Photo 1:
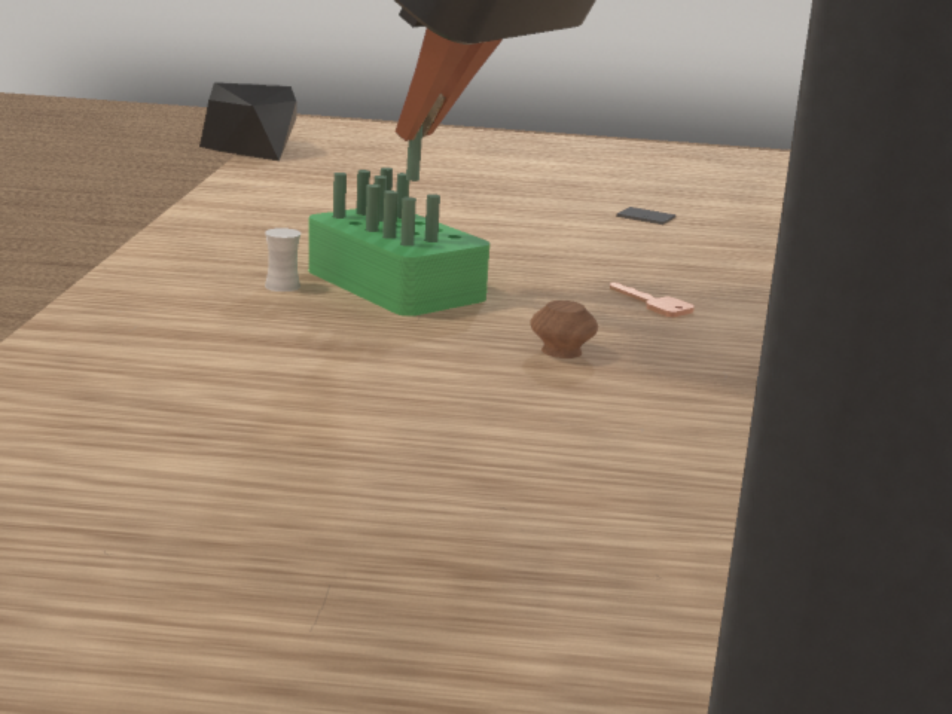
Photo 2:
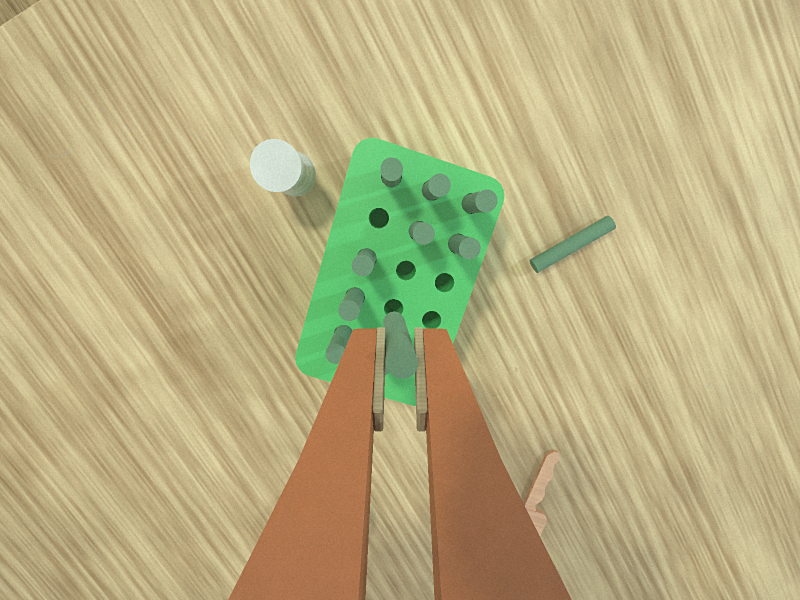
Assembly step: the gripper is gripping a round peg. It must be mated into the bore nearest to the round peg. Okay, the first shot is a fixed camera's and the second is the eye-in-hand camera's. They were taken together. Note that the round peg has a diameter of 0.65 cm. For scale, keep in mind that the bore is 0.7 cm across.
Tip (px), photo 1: [412, 179]
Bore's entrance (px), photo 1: [413, 233]
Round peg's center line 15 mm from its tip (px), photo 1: [414, 149]
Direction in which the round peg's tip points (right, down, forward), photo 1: [-0.08, 0.95, 0.31]
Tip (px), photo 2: [393, 322]
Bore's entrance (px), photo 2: [393, 308]
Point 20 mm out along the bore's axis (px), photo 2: [394, 322]
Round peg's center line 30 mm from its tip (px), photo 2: [401, 355]
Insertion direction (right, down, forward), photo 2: [-0.02, -0.20, 0.98]
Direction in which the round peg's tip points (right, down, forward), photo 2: [-0.07, -0.20, 0.98]
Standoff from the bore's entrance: 27 mm
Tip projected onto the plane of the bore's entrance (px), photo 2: [393, 303]
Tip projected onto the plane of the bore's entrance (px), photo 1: [410, 232]
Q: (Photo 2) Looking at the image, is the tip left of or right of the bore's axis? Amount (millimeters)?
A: 0 mm
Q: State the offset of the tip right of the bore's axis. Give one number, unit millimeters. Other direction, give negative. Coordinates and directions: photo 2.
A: 0
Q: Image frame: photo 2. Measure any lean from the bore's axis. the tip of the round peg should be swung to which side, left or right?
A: right
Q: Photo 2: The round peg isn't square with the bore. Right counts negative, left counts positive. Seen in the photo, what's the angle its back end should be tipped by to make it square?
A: 3°
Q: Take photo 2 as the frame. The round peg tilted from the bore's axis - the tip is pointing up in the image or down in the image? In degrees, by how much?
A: 0°
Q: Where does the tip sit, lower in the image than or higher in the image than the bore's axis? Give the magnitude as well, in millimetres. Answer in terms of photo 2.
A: Higher, 2 mm
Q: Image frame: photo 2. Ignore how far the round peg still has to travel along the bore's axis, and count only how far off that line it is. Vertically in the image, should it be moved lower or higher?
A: Lower
